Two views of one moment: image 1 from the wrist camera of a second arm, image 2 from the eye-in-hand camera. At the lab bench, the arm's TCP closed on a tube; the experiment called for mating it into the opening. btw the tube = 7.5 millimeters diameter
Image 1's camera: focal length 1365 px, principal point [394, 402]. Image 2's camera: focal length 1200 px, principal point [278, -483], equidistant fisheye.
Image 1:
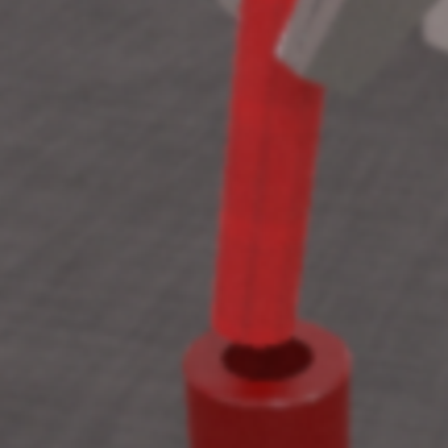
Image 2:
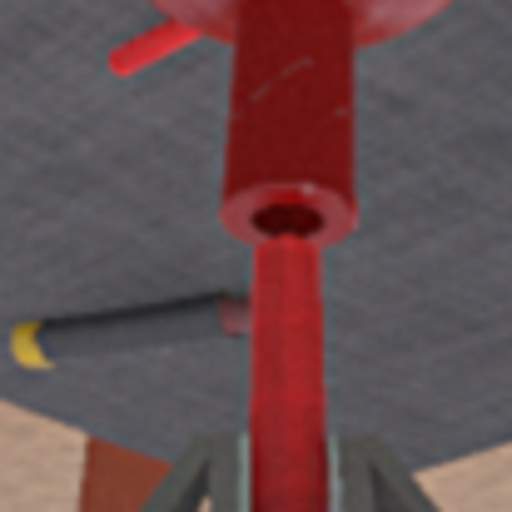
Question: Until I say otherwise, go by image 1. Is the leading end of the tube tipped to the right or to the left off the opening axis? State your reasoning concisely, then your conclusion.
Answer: Leading end at [252, 324]
20 mm back along its center line: [275, 114]
If it were straight, that would be at [246, 114]
The difference has a component of 29.5 px to the right
At about 12.19 px/mm, that's 29.5 / 12.19 = 2.4 mm
Its rear end leans asin(2.4 / 20) = 7° that way, so its leading end points to the left
So: left
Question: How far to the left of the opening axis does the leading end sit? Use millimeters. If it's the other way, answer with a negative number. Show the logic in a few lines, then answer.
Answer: Leading end at [252, 324], opening at [267, 357]
Gap along the axis ≈ 3.8 mm
Pushed straight in, it lands at [253, 360]
Its miss has a component of 14.0 px to the left
Scale that way ≈ 10.91 px/mm
Offset = 14.0 / 10.91 = 1.3 mm
So: +1.3
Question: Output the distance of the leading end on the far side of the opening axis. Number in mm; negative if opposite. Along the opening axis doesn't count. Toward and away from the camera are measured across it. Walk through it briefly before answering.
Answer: Image 1: leading end at [252, 324], opening at [267, 357]
Image 2: leading end at [286, 255], opening at [288, 221]
Let g be the gap along the axis, d the offset away from image 1's camera, and s the offset to the right in image 1
s ≈ -1.3 mm
In image 1 it looks 3.0 mm out along the axis: 0.85 g + 0.53 d = 3.0
In image 2 it looks 0.0 mm across the axis (right is positive): -0.92 d + 0.38 s = 0.0
Solving: g = 3.9 mm, d = -0.5 mm
So: -0.5
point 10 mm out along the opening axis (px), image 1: [265, 260]
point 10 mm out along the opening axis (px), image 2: [285, 296]
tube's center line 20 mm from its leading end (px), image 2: [287, 404]
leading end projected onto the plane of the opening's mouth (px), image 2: [287, 227]
